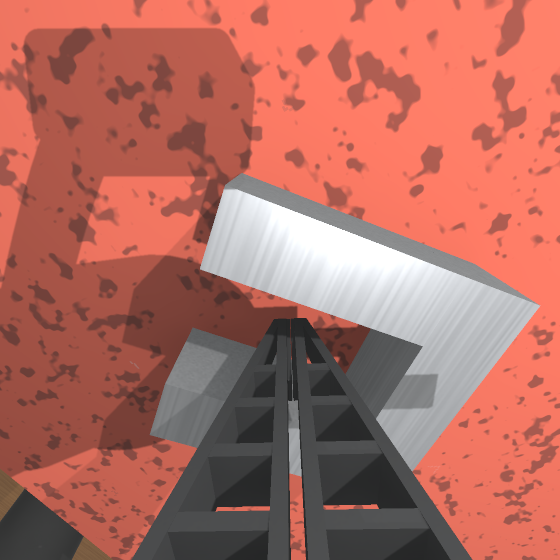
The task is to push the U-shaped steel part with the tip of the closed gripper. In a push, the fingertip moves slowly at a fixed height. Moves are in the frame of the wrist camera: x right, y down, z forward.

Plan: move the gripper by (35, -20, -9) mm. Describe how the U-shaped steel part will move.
It slides, and turns clockwise by about 15° (seen from above).

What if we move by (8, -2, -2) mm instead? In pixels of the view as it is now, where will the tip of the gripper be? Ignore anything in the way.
(314, 322)
